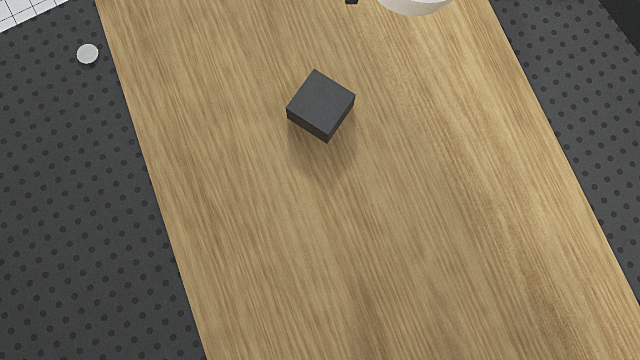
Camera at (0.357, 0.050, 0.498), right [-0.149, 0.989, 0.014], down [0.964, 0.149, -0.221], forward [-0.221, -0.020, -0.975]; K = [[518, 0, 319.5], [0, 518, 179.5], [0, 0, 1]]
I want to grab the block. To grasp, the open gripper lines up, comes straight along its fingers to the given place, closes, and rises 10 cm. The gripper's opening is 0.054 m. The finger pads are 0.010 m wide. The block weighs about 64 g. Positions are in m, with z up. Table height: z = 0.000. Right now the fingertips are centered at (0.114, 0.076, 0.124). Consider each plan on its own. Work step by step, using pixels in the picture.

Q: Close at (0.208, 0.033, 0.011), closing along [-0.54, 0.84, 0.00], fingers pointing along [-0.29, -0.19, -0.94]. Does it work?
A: Open fingertips: (293, 151) and (343, 129)
Their height above the table: 0.011 m
Way in: clear.
The fingers overlap it by 0.019 m from their tips.
They meet a corner or a slope.
That's too steep for friction to hold.
Answer: No

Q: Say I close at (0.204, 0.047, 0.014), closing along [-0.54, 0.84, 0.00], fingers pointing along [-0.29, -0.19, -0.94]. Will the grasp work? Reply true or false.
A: Open fingertips: (308, 148) and (359, 127)
Their height above the table: 0.014 m
Way in: clear.
The fingers overlap it by 0.011 m from their tips.
They meet a corner or a slope.
That's too steep for friction to hold.
Answer: false
